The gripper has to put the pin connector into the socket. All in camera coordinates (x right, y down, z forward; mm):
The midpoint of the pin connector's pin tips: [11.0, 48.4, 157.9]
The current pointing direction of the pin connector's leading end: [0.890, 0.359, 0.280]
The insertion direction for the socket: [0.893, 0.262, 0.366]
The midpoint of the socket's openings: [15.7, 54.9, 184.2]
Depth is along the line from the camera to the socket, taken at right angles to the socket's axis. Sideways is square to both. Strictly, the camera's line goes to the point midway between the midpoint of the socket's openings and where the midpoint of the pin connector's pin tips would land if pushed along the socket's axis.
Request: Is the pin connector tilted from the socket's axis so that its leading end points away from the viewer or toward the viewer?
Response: Toward

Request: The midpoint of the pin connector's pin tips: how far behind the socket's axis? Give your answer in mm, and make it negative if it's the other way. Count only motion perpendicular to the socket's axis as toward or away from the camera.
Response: -22.6

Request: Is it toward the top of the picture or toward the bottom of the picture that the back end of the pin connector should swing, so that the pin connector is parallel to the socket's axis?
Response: Down

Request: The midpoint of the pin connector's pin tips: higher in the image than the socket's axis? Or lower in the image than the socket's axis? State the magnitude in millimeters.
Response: 1.8 mm lower
